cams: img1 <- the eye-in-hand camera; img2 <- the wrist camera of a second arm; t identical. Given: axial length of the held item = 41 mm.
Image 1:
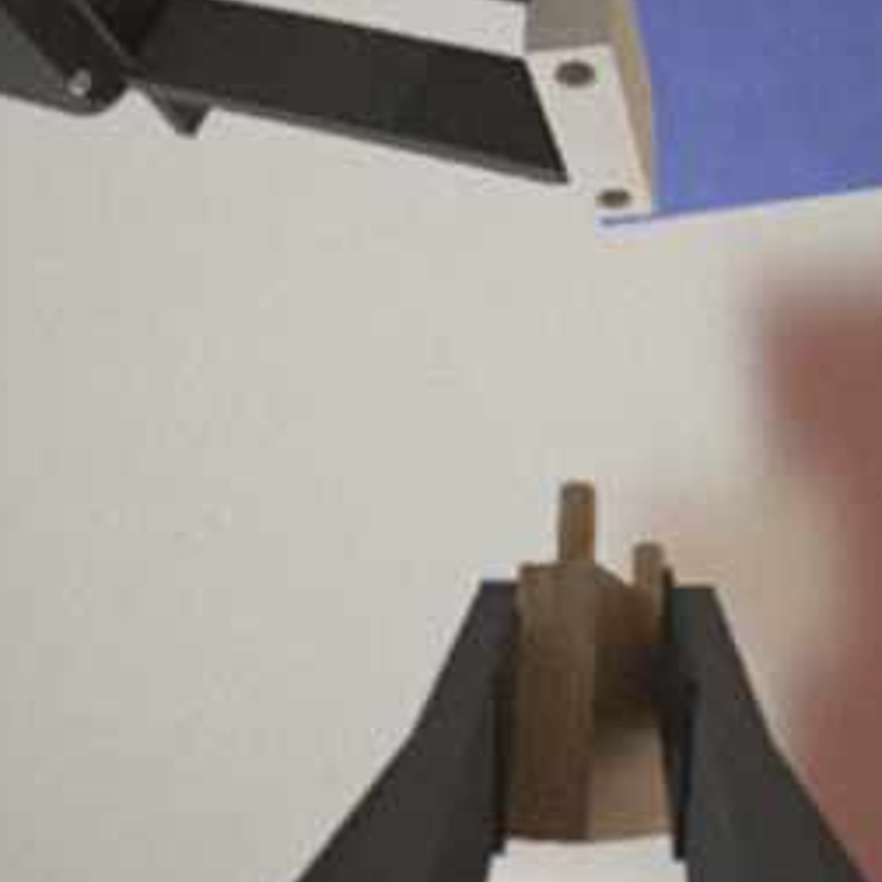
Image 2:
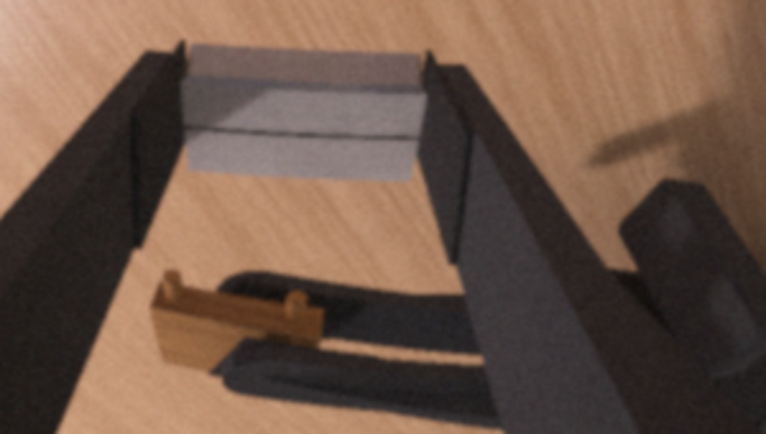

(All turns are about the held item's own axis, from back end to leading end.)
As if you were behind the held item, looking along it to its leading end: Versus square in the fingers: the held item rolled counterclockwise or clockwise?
counterclockwise
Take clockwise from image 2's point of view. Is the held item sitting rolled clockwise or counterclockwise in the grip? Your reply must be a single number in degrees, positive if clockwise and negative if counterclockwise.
19
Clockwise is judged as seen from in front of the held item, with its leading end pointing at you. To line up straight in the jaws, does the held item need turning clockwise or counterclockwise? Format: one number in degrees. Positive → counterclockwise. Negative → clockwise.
19
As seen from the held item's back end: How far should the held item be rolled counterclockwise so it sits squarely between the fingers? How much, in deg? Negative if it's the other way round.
-19
